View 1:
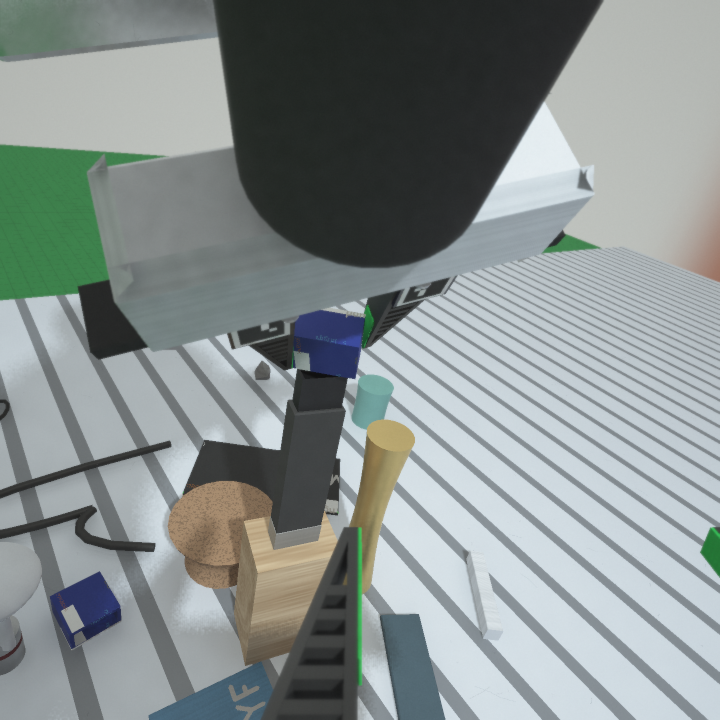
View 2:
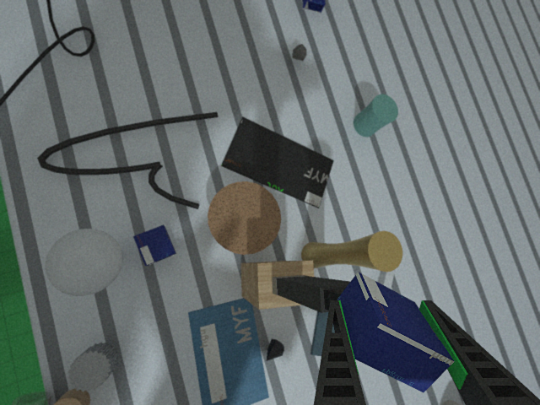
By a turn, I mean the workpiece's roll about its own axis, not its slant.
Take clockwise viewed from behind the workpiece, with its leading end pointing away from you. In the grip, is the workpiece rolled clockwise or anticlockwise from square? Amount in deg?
Clockwise, 30°
